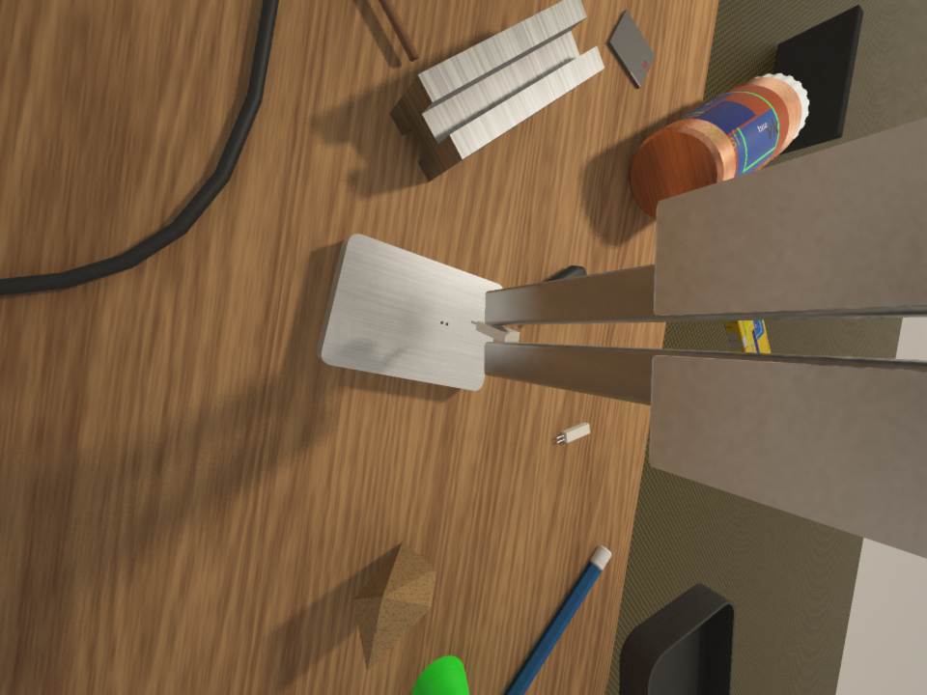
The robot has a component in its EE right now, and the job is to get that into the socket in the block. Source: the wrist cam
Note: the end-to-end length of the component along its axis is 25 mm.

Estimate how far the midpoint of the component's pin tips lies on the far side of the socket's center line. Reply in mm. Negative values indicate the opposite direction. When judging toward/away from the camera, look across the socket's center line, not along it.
2.2
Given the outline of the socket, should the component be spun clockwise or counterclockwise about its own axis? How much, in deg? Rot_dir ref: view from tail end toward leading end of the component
Hard to tell from this view: probably between 32° clockwise and 0°. I'd look again from closer, or from another side.
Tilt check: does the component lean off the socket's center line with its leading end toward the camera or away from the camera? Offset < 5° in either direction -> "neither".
neither
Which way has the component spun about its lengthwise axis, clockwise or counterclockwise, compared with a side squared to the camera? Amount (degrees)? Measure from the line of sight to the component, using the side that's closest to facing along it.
Unclear from this view: somewhere between 6° counterclockwise and 38° counterclockwise. A closer look or another angle would help.
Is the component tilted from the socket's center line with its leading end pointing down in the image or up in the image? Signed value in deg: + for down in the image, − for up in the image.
-10
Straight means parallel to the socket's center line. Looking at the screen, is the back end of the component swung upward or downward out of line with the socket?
downward
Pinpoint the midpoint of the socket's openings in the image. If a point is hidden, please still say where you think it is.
(444, 323)
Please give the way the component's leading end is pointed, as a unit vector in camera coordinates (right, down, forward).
[-0.45, -0.26, 0.86]
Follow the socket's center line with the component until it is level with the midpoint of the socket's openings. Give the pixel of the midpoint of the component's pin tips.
(449, 320)
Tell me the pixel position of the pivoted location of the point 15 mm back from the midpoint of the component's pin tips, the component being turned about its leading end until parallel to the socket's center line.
(497, 323)
